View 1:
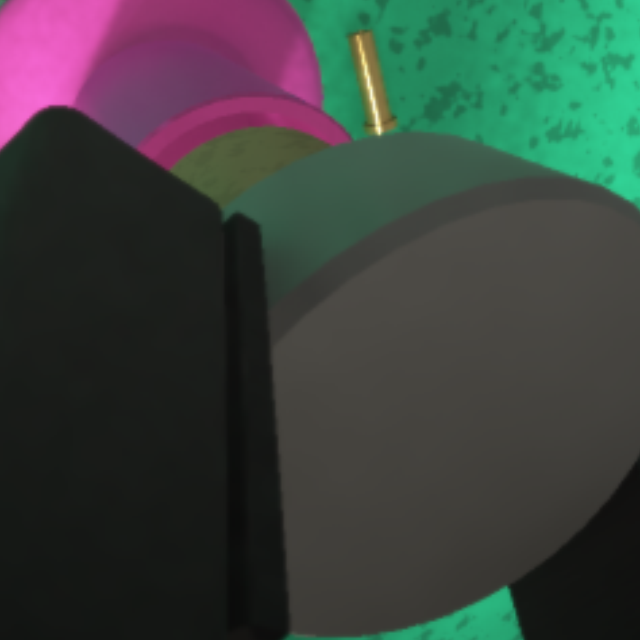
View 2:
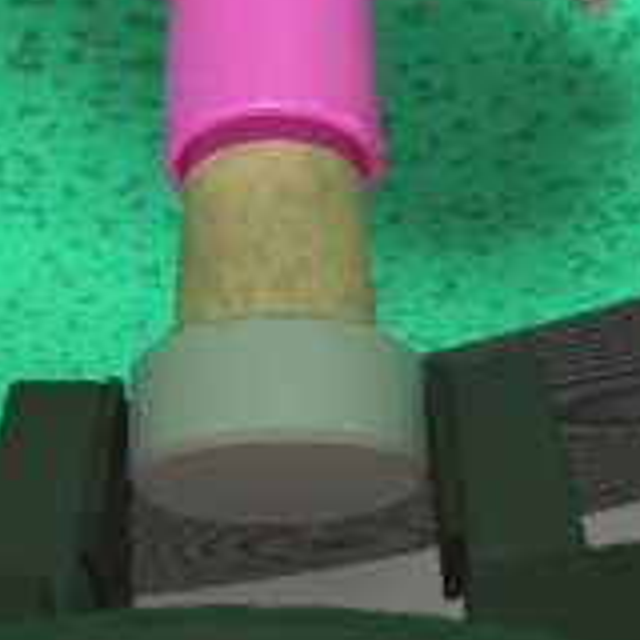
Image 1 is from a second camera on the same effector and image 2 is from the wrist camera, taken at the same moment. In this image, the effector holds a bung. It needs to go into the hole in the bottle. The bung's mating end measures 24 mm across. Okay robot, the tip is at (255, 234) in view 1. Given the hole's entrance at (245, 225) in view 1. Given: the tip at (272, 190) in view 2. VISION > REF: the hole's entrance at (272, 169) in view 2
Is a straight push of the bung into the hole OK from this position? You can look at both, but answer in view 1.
Yes. It's lined up and straight, so push it straight in.
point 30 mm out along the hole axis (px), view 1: (376, 364)
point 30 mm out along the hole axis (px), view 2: (276, 387)
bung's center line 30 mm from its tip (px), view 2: (277, 413)
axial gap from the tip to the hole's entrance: 3.1 mm
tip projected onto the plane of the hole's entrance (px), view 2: (272, 170)
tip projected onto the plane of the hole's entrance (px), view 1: (246, 224)
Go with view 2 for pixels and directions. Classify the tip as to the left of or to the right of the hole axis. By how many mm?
0.0 mm
